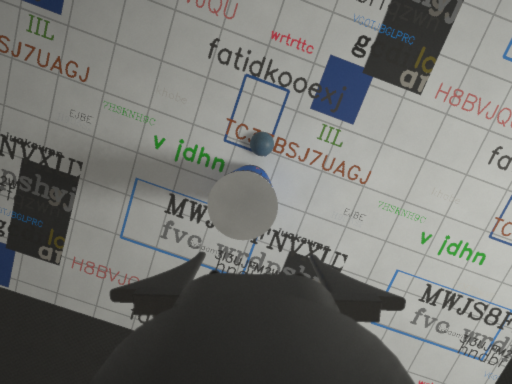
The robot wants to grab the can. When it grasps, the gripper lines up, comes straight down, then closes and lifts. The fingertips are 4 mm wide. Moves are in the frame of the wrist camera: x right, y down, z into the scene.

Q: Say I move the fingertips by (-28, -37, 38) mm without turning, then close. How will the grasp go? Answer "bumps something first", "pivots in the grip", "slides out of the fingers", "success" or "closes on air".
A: bumps something first

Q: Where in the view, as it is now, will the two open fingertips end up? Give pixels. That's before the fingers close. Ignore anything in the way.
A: (181, 195) and (262, 197)

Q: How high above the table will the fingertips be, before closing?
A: 122 mm

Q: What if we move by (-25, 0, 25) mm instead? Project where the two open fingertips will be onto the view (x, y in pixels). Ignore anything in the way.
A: (179, 244) and (267, 247)

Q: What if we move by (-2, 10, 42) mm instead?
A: (215, 252) and (294, 254)
